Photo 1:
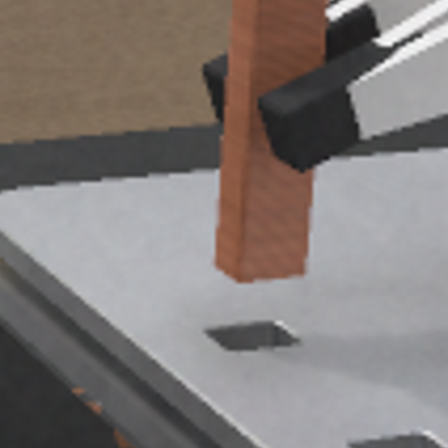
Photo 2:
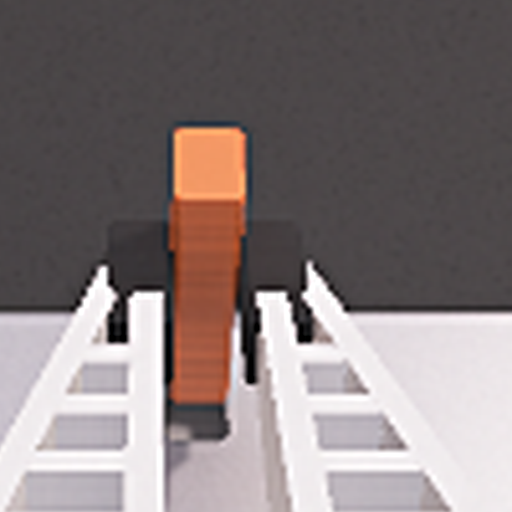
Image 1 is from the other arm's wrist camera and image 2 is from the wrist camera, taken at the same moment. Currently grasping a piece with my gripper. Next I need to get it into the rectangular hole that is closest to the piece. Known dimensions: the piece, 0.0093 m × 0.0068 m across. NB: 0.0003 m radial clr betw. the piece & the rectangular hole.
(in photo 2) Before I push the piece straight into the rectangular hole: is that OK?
Yes. It's lined up and straight, so push it straight in.
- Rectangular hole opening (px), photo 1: [253, 335]
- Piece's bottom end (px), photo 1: [259, 269]
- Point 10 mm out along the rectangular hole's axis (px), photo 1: [260, 255]
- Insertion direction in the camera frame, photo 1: [-0.04, 0.94, 0.33]
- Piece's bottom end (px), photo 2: [199, 369]
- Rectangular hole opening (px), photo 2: [196, 405]
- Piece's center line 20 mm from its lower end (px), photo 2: [204, 264]
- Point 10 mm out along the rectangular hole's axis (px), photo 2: [198, 359]
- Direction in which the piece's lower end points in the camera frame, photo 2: [0.00, 0.63, 0.78]
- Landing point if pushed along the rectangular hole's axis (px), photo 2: [197, 406]
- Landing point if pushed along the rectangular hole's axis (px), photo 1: [254, 335]
